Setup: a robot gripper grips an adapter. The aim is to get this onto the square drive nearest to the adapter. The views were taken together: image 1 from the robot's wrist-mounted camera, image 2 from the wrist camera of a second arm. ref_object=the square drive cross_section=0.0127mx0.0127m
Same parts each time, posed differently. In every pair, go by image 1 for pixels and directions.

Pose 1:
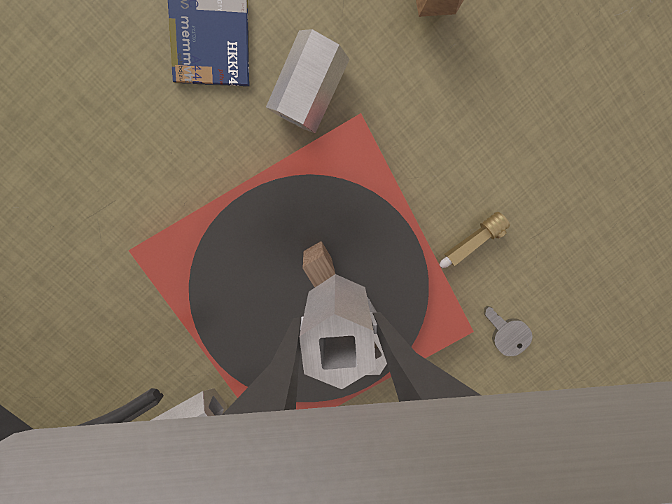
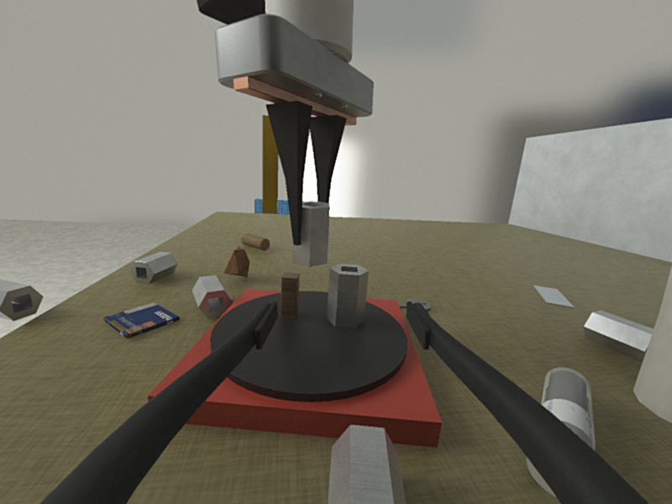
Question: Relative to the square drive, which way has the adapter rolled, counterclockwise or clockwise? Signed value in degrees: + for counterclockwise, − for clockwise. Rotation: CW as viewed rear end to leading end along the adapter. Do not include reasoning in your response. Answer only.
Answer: -24

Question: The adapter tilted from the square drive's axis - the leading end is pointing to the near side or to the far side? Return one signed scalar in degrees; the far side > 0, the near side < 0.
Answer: -2

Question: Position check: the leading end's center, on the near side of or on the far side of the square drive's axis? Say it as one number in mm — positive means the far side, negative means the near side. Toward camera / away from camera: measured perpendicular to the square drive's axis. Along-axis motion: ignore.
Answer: 14

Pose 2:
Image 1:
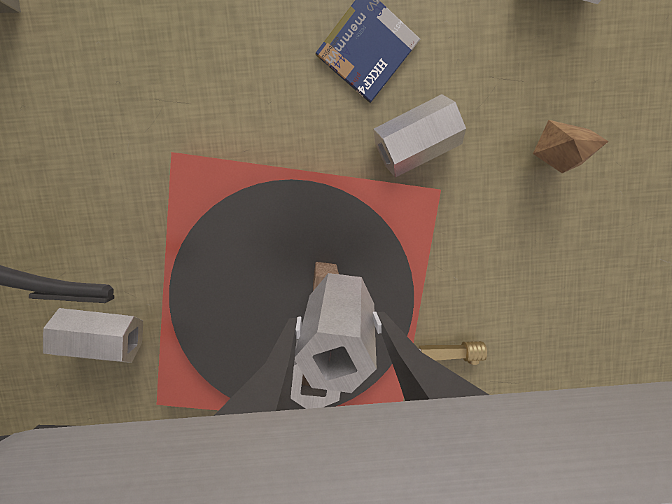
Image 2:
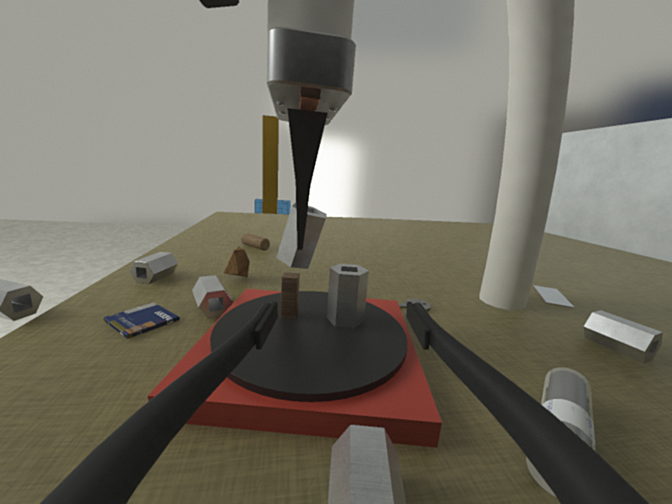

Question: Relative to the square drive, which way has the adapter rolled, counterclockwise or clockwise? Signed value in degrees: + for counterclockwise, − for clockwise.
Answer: 32

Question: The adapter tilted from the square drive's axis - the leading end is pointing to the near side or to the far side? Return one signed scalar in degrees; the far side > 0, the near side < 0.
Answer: -14

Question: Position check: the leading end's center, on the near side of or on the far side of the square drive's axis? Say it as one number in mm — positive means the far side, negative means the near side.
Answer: 3
